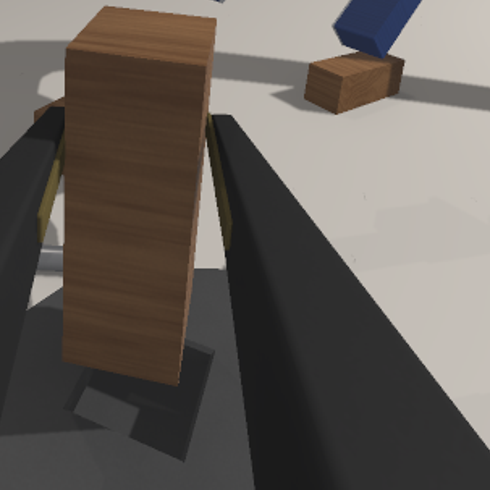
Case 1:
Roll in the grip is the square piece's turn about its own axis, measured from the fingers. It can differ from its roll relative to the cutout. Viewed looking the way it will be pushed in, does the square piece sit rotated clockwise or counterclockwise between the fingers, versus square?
clockwise
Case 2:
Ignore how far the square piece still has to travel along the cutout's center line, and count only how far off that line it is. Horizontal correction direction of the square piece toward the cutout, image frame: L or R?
R
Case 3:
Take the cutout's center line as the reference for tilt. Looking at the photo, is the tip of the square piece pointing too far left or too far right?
It's pointing too far right.
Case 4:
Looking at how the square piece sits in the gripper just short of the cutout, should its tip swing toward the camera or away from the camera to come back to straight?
Its tip should swing 4° toward the camera.
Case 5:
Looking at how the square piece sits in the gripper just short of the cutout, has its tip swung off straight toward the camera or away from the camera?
Its tip has swung 4° away from the camera.
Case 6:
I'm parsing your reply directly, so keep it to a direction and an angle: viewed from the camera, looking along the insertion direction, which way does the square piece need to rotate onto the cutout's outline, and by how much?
clockwise 9°
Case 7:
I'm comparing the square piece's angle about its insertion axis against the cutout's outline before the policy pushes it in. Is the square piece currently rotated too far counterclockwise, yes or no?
Yes.
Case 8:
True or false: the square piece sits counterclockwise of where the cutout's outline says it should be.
True.
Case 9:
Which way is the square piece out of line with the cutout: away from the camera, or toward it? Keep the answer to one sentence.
It is out of line away from the camera.
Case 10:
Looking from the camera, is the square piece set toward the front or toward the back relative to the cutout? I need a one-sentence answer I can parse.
It is set toward the back.
